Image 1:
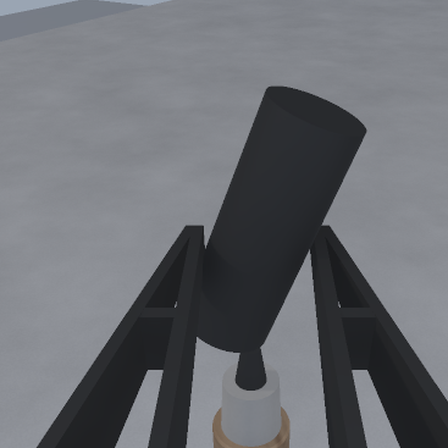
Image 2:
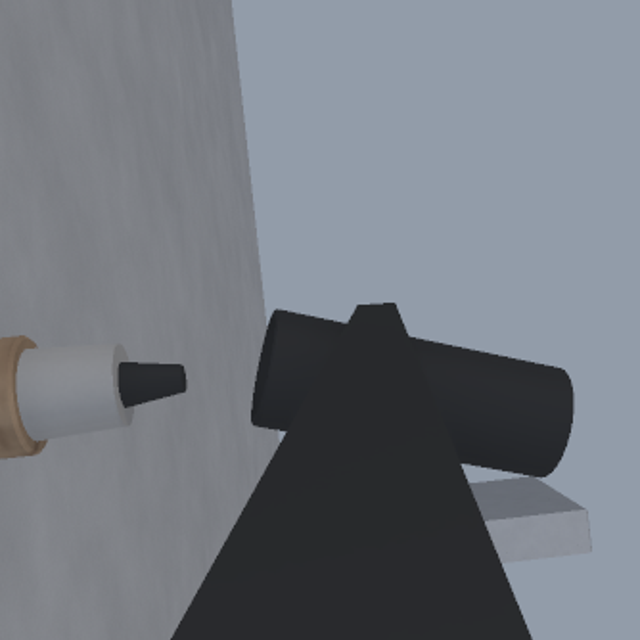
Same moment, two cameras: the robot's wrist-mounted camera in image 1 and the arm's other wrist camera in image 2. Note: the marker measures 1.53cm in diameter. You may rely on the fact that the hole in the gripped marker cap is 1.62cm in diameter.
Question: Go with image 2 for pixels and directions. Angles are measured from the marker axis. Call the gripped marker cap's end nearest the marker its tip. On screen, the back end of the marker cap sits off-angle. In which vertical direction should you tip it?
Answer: Up
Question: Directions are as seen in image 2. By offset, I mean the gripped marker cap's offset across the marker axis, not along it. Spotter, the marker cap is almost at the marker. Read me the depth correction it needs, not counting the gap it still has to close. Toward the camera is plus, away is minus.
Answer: -9.7 mm
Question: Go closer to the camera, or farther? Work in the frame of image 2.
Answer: Farther.
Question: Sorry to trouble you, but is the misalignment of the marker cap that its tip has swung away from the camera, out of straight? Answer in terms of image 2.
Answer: No
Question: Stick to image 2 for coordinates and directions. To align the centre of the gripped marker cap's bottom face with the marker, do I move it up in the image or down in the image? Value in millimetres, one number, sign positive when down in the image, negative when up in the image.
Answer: +0.5
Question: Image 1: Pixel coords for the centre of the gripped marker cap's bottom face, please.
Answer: (224, 322)
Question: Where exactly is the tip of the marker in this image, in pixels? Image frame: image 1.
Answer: (250, 348)
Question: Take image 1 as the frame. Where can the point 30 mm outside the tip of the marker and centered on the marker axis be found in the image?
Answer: (249, 236)
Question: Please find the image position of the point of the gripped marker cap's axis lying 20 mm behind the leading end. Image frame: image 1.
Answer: (258, 244)
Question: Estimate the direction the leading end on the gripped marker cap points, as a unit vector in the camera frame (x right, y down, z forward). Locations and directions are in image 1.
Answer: [-0.35, 0.81, 0.48]
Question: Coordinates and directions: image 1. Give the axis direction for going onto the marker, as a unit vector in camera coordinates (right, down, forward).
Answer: [0.00, 0.85, 0.52]
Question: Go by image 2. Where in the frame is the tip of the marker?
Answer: (183, 378)
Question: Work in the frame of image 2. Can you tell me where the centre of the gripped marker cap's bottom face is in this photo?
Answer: (263, 366)
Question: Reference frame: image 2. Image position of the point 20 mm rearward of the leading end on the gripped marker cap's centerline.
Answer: (386, 390)
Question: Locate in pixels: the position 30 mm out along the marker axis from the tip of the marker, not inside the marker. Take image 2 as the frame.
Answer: (364, 358)
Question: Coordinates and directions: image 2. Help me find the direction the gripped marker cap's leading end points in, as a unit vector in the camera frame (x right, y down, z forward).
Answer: [-0.96, -0.20, -0.21]
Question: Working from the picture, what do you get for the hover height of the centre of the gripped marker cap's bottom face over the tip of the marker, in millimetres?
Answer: 14.1
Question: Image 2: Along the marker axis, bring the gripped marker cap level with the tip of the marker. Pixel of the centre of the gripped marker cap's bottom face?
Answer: (172, 376)
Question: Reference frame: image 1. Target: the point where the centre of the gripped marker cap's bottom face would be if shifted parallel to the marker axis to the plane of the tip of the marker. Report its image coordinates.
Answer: (226, 372)
